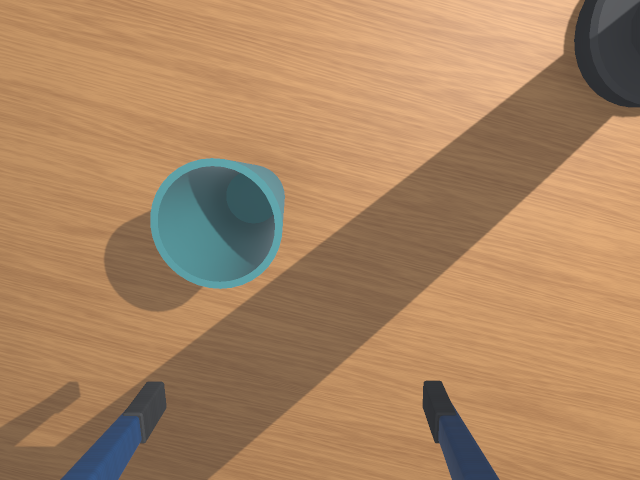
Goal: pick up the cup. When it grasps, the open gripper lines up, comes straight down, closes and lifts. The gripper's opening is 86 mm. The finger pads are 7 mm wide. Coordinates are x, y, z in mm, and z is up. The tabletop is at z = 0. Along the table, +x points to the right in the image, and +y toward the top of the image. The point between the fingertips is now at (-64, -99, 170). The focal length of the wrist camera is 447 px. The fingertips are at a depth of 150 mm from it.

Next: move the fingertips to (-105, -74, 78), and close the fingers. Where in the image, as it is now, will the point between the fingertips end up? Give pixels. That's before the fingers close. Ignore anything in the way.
(228, 252)

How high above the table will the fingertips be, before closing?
78 mm

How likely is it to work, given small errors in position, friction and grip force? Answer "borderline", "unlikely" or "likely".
borderline

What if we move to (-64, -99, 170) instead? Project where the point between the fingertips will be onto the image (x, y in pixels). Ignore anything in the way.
(294, 394)

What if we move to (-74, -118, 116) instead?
(280, 366)

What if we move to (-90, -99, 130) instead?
(238, 341)

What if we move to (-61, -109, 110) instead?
(310, 342)
